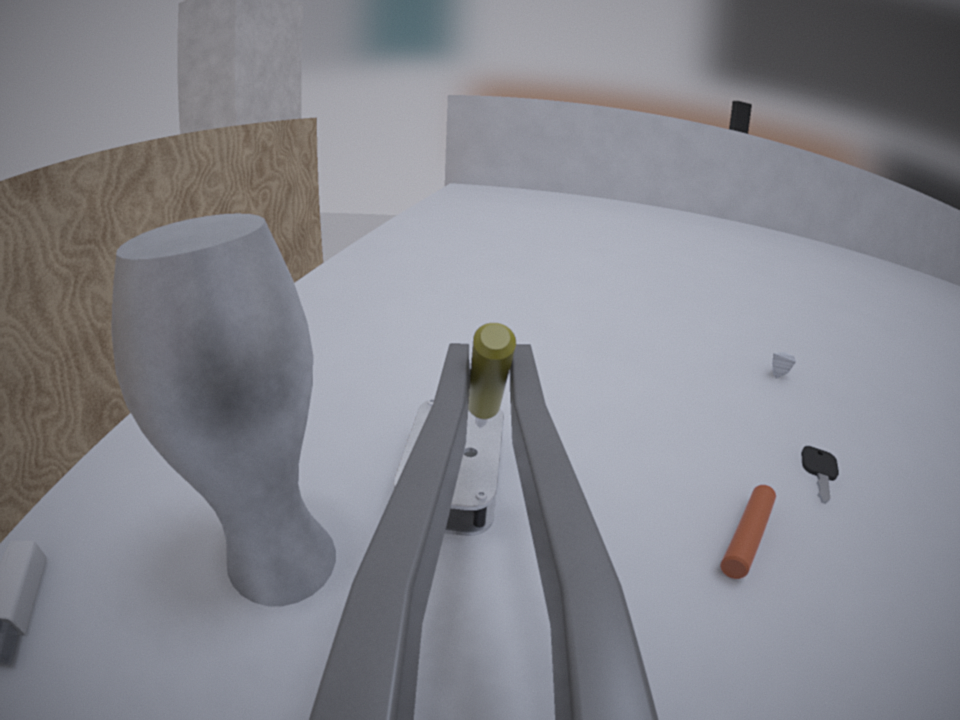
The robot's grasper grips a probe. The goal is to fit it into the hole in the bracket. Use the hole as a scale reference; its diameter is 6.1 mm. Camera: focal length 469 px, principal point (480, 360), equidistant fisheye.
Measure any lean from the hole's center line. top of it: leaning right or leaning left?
right

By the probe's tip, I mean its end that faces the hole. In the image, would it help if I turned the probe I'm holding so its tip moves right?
Yes

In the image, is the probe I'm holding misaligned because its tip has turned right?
No

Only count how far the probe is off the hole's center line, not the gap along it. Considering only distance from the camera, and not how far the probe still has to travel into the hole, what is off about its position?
It is too far from the camera

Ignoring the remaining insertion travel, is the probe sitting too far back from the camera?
Yes.

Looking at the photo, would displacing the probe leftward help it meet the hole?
Yes

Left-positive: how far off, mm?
-3.3 mm

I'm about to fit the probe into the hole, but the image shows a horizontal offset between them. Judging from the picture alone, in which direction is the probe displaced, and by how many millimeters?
Right, 3.3 mm.

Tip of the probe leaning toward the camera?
No
